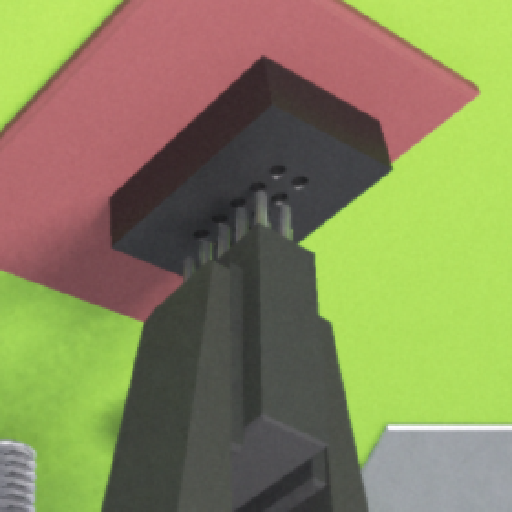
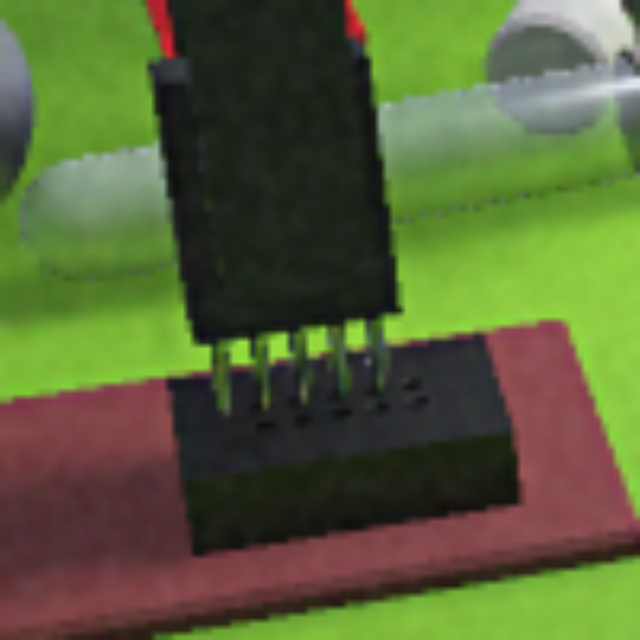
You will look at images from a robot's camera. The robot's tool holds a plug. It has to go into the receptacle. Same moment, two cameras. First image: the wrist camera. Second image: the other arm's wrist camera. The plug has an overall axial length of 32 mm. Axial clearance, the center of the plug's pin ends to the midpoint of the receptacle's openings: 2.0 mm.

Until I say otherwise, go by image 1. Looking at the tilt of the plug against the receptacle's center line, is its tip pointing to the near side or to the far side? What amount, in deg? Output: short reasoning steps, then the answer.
If it were straight, the plug would be seen about 53° from end-on
It's seen about 47° from end-on
Its back end leans 53 - 47 = 6° to the near side, so its tip points to the far side
So: Far side, 6°
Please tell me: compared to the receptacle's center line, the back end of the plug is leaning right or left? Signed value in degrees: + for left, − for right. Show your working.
Tip at (235,235)
30 mm back along its center line: (235,461)
If it were straight, that would be at (268,474)
The difference has a component of 30.0 px left
At about 10.16 px/mm, that's 30.0 / 10.16 = 3.0 mm
Its back end leans asin(3.0 / 30) = 6° that way, so its tip points right
So: 6
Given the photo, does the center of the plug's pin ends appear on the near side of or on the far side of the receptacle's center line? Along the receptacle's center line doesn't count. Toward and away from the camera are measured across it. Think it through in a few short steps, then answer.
Image 1: tip at (235,235), receptacle at (249,209)
Image 2: tip at (304,389), receptacle at (338,404)
Let g be the gap along the axis, d the offset away from image 1's camera, and s the offset to the right in image 1
s ≈ -2.1 mm
In image 1 it looks 2.7 mm out along the axis: 0.78 g + 0.63 d + 0.01 s = 2.7
In image 2 it looks 1.7 mm out along the axis: 0.87 g - 0.36 d - 0.33 s = 1.7
Solving: g = 1.9 mm, d = 1.9 mm
So: Far side
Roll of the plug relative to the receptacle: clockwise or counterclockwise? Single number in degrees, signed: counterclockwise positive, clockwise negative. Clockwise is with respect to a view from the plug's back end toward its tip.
3
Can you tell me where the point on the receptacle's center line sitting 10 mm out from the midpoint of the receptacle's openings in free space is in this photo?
(260,278)
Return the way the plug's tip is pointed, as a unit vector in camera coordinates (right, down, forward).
[0.00, -0.63, 0.78]
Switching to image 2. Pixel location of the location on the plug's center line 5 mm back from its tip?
(297,339)
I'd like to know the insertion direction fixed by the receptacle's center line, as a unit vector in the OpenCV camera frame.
[0.01, 0.87, 0.50]
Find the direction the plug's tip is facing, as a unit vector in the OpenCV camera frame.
[0.05, 0.93, 0.37]
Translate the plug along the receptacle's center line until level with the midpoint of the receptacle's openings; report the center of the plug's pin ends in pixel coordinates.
(306,408)
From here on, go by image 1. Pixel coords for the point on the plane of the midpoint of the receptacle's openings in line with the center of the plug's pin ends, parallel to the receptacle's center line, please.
(233,222)
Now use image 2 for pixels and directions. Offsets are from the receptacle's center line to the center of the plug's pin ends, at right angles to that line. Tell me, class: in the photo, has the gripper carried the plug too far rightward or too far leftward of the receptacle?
It has carried it too far leftward.
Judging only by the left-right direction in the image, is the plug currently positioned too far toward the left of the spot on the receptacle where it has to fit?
Yes
